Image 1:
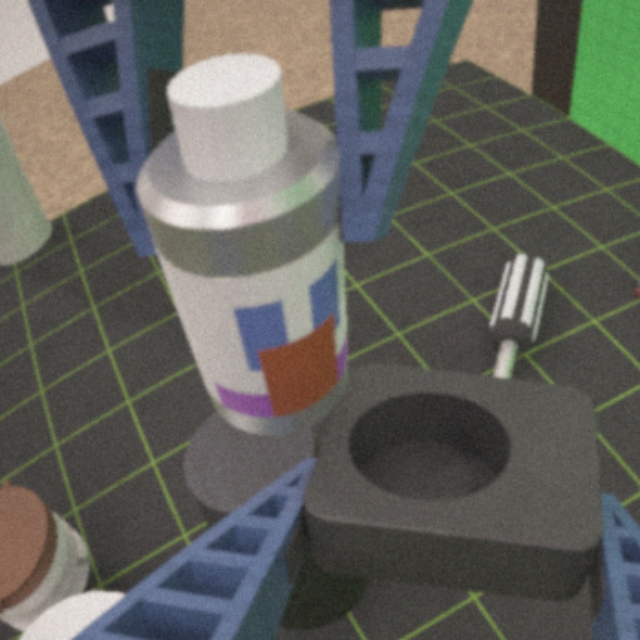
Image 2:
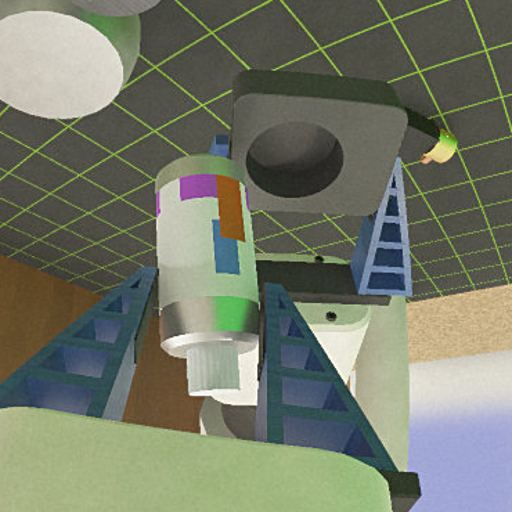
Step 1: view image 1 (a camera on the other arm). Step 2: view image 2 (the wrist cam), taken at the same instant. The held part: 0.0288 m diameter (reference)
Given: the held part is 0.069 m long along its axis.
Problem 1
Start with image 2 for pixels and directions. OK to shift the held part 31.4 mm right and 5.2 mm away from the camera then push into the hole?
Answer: No. Tilt the held part's back end 3° left and 19° towards the camera, pivoting on its leading end. Then make that move, and slide it straight in.
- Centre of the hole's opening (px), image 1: (429, 441)
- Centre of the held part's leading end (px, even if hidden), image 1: (279, 379)
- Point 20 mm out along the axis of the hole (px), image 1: (433, 362)
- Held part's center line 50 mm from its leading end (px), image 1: (241, 187)
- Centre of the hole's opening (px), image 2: (295, 162)
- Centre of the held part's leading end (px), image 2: (200, 175)
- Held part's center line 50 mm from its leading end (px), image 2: (210, 326)
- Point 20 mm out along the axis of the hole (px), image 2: (301, 201)
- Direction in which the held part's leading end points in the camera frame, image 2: [-0.06, -0.97, 0.25]
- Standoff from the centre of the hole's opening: 11.3 mm
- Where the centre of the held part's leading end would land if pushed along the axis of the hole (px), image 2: (201, 154)
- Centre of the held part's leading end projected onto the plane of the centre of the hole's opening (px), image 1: (285, 421)
